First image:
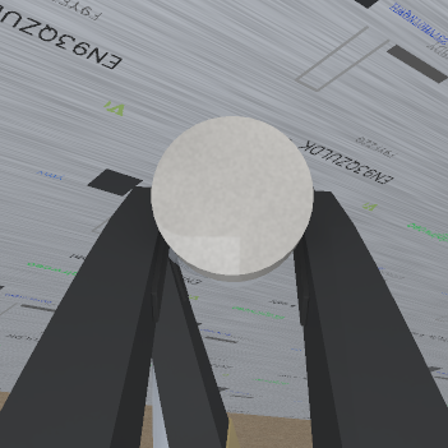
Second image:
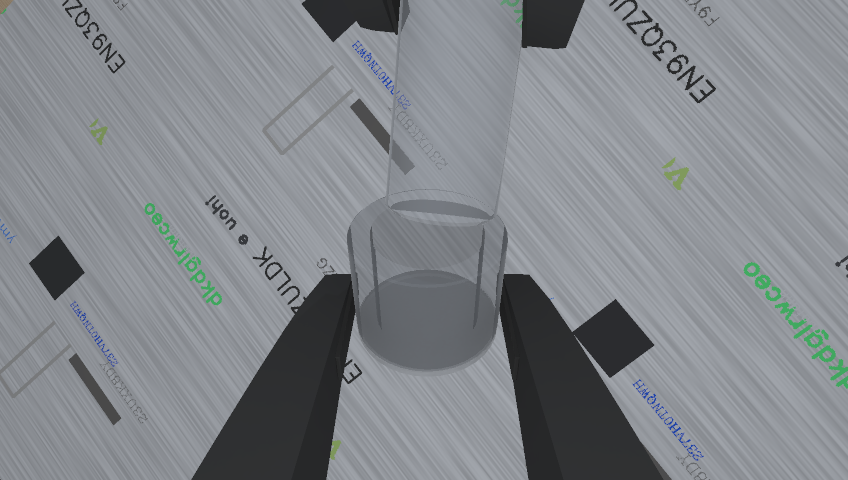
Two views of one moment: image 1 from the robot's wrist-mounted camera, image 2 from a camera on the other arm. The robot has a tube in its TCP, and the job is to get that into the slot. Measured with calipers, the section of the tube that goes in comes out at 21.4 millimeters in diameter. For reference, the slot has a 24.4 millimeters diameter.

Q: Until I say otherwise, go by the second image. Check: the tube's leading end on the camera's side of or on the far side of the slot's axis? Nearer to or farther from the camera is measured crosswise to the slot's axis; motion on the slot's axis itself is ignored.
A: camera's side
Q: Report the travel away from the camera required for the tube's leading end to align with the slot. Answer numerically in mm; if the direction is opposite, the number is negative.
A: 6
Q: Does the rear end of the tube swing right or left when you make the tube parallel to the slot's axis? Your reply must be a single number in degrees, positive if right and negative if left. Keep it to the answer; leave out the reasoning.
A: -5
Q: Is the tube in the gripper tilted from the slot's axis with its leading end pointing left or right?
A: left
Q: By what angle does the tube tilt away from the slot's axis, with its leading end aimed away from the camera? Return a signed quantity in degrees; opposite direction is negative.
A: -20
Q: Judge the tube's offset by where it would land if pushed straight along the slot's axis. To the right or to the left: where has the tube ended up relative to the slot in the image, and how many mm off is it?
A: To the right, 3 mm
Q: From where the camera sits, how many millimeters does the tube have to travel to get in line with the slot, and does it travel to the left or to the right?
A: 3 mm, to the left
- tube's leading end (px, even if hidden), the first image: [235, 241]
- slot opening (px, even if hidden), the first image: [218, 213]
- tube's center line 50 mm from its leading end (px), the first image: [232, 199]
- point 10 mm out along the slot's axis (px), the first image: [217, 221]
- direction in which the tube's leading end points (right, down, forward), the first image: [0.02, 0.29, 0.96]
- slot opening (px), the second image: [427, 231]
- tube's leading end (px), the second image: [440, 211]
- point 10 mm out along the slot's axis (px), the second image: [427, 191]
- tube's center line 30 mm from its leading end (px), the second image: [458, 45]
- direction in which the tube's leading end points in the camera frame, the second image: [-0.10, 0.95, 0.31]
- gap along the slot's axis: 9 mm
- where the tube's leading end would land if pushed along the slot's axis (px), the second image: [440, 249]
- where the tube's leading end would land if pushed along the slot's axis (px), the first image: [235, 233]
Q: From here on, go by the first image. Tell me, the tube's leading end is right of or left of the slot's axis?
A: right
